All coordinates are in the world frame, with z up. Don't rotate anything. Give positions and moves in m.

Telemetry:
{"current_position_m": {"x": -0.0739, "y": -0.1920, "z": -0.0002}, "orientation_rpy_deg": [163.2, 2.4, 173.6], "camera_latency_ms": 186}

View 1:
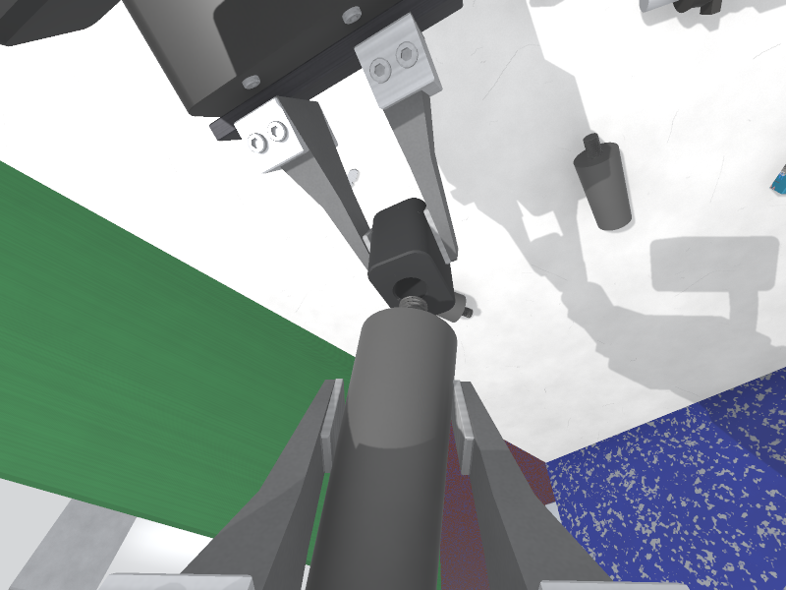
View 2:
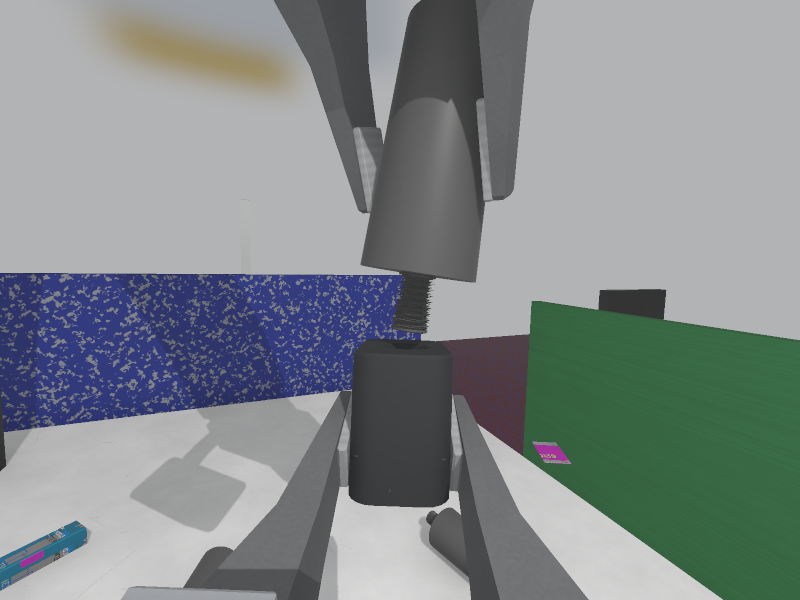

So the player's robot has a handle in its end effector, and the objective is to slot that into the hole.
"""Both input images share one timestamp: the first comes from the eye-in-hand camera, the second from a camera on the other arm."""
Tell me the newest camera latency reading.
186 ms
